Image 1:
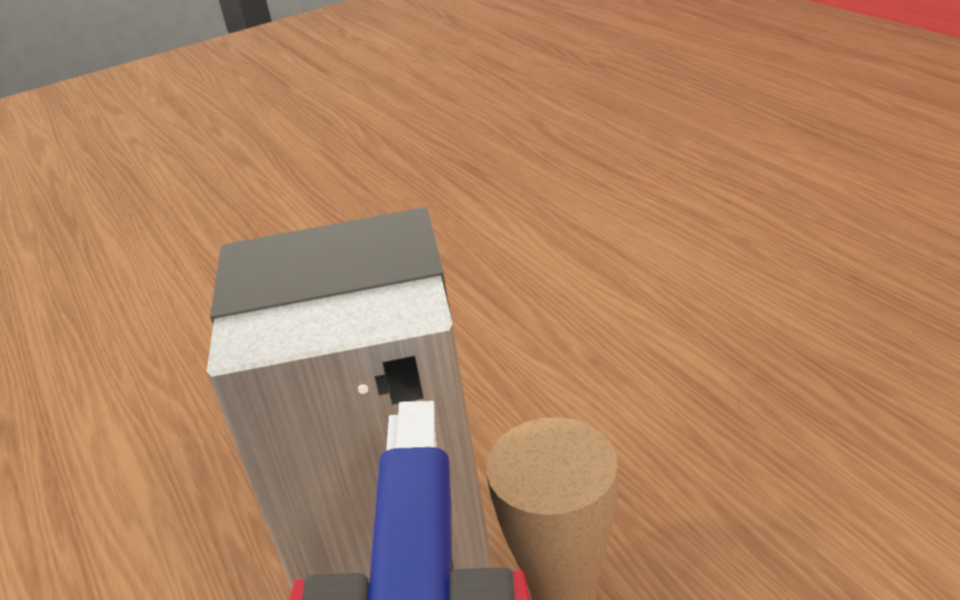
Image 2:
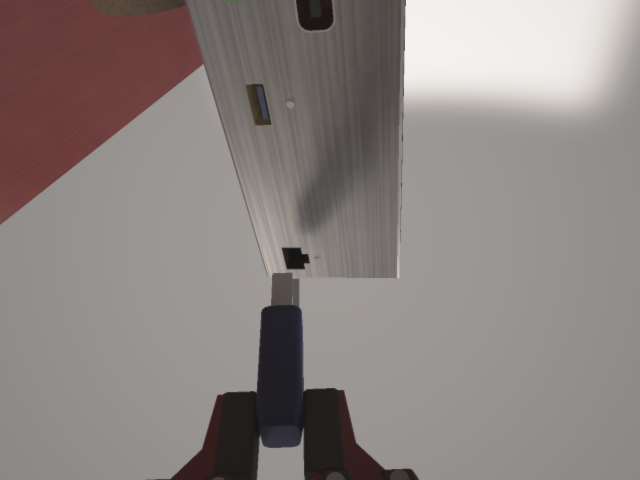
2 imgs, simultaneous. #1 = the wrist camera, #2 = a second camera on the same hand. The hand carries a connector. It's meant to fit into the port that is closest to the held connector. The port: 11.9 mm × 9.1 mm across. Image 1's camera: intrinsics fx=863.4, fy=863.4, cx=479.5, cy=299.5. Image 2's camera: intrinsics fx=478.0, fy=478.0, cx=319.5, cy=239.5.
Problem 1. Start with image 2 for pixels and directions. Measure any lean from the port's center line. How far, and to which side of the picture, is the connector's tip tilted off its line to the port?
7° to the left

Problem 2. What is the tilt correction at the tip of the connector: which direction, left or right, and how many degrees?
Right, 7°

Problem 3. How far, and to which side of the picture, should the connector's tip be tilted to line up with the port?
7° to the right

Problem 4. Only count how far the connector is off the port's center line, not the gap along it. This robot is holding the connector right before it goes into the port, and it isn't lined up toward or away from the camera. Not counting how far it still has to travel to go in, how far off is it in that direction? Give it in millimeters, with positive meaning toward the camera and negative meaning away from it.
+0.8 mm

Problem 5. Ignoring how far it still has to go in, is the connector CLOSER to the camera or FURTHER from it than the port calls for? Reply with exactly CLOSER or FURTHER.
CLOSER

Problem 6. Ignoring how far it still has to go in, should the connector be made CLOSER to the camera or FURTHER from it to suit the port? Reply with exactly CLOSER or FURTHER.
FURTHER

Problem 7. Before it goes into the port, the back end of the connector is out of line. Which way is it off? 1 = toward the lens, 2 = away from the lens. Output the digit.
1

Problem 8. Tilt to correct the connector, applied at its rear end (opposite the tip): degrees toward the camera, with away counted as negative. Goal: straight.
-2°

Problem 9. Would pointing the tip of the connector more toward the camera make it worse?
No

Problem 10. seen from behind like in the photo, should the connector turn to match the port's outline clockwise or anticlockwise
anticlockwise

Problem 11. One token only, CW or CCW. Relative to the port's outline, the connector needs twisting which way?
CCW

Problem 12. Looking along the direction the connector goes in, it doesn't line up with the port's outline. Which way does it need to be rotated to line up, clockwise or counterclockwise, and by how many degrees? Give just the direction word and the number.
counterclockwise 5

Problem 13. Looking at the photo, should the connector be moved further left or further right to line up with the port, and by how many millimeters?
Further right, 1.9 mm
